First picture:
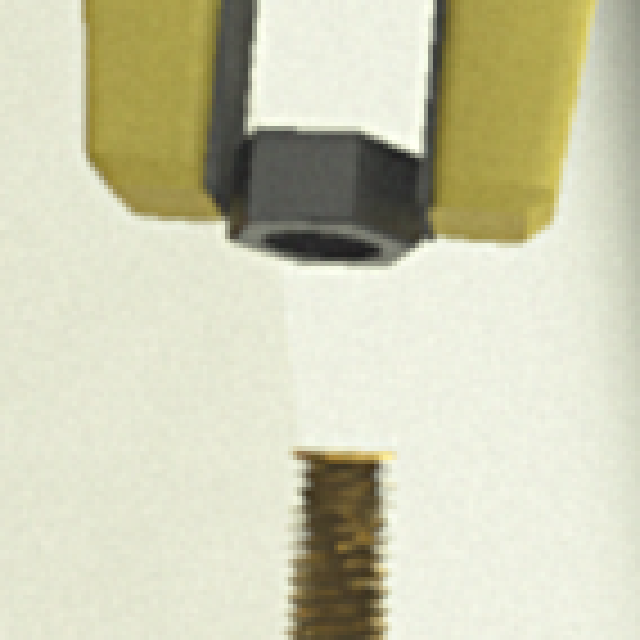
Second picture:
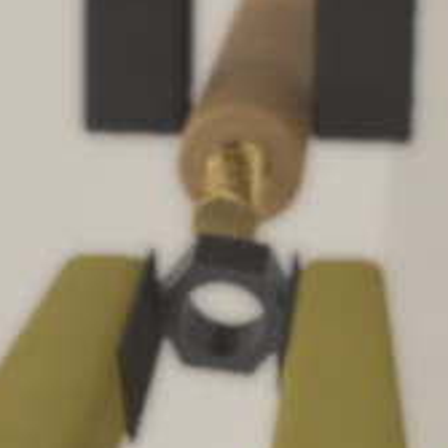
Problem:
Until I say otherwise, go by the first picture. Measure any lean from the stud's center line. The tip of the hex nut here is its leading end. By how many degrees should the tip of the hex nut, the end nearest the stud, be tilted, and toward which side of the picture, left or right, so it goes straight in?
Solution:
3° to the right

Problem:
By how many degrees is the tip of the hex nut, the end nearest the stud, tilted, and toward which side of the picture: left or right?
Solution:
3° to the left

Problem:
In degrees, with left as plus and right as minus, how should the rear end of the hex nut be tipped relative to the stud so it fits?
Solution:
+3°

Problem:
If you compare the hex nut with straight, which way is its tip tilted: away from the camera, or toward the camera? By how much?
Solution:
Toward the camera, 9 degrees

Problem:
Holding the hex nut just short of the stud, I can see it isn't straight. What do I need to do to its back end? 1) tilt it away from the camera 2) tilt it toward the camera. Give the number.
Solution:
2

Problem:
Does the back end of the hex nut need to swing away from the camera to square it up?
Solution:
No

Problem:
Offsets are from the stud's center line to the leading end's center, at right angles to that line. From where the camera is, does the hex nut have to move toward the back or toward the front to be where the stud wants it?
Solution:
front

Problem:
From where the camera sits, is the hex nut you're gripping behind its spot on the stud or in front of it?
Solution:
Behind

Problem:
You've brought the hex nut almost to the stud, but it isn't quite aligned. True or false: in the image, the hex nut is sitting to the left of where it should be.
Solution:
True
